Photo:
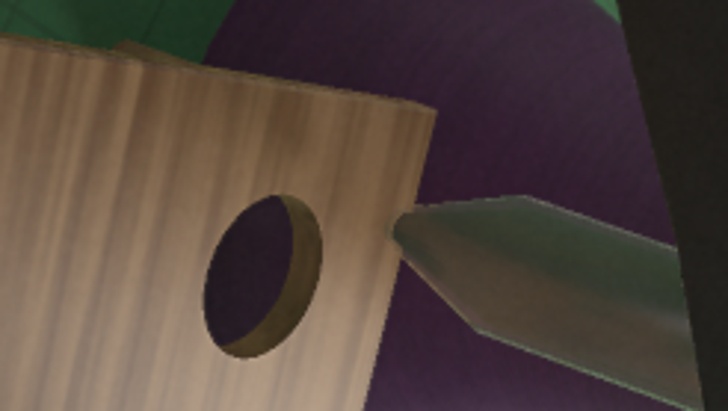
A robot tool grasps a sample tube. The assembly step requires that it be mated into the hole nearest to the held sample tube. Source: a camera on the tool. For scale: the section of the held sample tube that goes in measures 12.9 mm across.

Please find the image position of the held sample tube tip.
(393, 225)
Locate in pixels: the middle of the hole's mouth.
(264, 277)
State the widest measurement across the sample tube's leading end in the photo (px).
36 px
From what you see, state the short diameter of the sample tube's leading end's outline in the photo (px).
19 px
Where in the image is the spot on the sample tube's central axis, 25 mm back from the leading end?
(637, 312)
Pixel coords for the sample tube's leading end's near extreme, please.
(385, 221)
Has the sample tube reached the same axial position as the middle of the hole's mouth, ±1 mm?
no
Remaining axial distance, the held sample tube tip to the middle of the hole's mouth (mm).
6.5 mm
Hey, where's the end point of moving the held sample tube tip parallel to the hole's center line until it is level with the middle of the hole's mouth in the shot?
(335, 203)
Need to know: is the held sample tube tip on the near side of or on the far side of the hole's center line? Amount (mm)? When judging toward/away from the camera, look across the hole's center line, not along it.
far side, 5.8 mm
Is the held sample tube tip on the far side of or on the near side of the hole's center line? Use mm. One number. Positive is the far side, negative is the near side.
5.8
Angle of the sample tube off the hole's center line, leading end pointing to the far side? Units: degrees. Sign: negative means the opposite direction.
-4
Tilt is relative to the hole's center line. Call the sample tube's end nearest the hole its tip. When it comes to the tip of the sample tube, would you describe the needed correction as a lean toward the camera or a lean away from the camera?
Away
